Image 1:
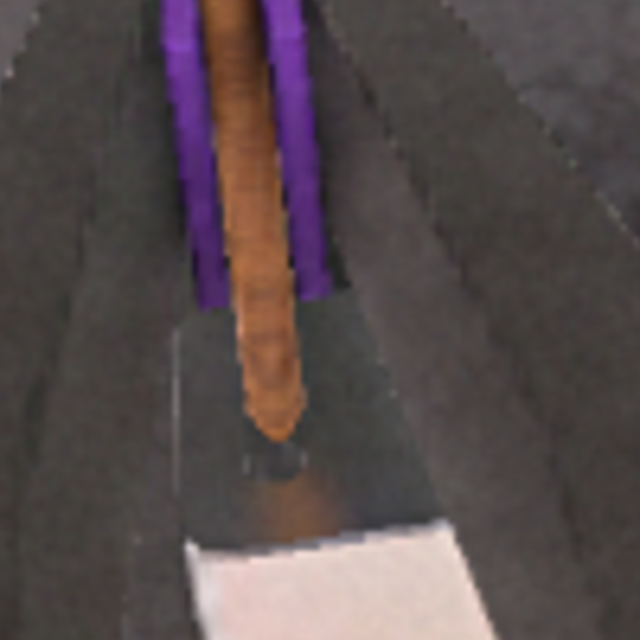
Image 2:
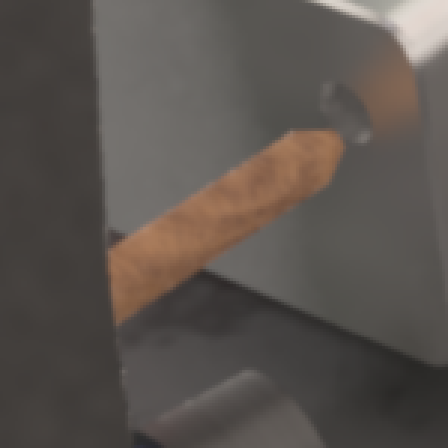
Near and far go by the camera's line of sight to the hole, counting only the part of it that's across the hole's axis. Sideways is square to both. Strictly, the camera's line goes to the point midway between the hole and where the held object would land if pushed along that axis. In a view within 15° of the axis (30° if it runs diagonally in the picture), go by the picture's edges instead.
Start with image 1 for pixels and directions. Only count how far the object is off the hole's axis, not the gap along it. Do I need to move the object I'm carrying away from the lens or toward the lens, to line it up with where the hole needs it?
I need to move it toward the lens.
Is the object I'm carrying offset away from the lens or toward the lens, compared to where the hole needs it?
It's offset away from the lens.
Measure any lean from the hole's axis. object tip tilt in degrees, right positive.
-3.6
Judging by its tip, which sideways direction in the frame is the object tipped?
Left
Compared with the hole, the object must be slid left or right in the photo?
Left
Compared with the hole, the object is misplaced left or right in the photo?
Right
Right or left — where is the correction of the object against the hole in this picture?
Left
